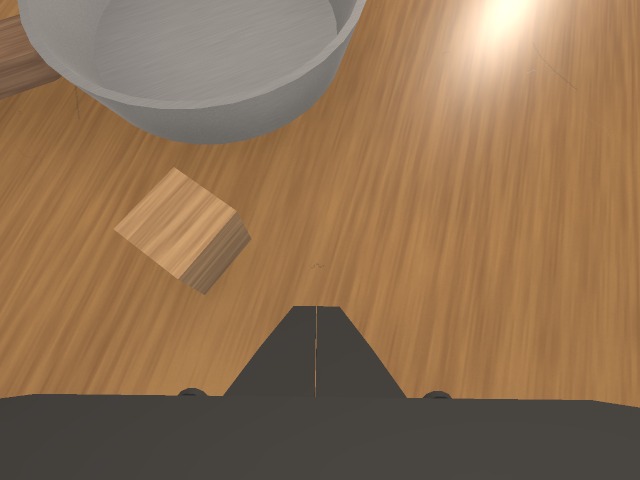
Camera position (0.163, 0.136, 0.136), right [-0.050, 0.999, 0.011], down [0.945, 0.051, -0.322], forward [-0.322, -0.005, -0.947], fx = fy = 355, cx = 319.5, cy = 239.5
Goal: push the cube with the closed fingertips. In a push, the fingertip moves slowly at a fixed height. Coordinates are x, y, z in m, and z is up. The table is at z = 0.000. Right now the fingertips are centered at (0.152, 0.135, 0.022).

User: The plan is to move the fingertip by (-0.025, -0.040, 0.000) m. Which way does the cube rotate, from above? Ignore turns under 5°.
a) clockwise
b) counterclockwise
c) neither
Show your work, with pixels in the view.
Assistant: The push goes from (316, 324) to (203, 241).
In the view, it goes mostly left.
The center of mass is at (190, 234). Projected to the push's height, it's at (182, 226).
The push's line passes through the center of mass.
Pushing left, through the center of mass, slides it with almost no turn.
Answer: c
